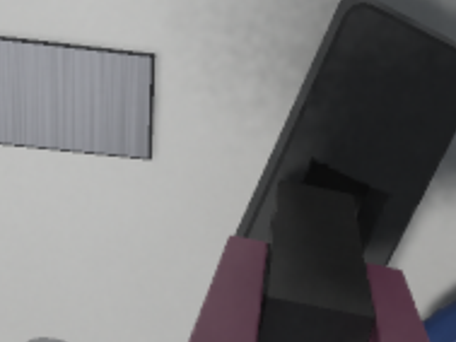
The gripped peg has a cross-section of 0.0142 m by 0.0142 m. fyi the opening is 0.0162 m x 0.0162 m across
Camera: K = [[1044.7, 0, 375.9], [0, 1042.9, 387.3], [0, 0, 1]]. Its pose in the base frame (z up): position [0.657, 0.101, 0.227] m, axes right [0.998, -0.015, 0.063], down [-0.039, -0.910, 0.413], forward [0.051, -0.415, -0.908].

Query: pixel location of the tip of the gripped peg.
(308, 222)
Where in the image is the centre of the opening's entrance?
(333, 215)
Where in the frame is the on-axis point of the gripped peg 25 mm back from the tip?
(309, 262)
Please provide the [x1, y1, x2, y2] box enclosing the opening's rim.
[278, 160, 389, 268]
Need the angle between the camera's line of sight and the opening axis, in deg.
15.1
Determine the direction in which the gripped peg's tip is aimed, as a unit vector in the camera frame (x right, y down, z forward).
[-0.06, -0.41, 0.91]
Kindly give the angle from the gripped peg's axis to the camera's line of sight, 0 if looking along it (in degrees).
15.4
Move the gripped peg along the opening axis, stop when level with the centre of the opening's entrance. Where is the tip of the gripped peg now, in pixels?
(308, 217)
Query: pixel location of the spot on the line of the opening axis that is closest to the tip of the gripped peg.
(334, 221)
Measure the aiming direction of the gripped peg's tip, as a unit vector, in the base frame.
[0.00, 0.00, -1.00]
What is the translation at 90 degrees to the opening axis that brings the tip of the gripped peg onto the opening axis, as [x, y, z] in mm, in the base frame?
[4.9, 0.1, 0.0]
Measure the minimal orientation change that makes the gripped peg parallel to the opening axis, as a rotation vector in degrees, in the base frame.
[0, 0, 0]
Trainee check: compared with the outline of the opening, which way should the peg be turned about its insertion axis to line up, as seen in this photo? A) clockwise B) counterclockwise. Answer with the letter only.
A
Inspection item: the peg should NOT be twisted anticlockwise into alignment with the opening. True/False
True
